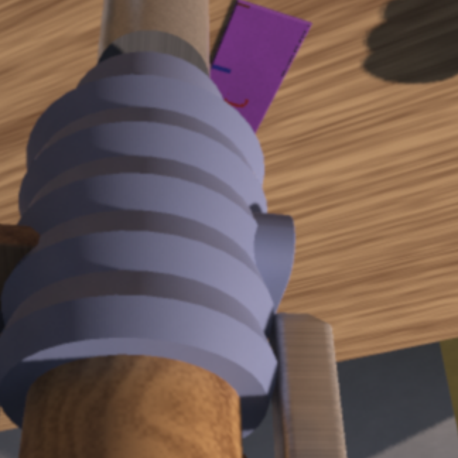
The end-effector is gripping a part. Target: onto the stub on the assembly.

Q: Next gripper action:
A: It's lined up and straight, so slide it straight on.
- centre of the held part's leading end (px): (148, 119)
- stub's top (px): (152, 82)
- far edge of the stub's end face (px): (150, 127)
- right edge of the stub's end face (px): (209, 86)
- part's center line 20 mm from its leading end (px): (143, 232)
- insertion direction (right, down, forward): [0.00, -0.87, 0.50]
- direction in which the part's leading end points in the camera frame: [0.00, -0.87, 0.50]
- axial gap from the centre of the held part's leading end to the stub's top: 7 mm
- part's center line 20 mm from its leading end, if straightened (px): (143, 232)
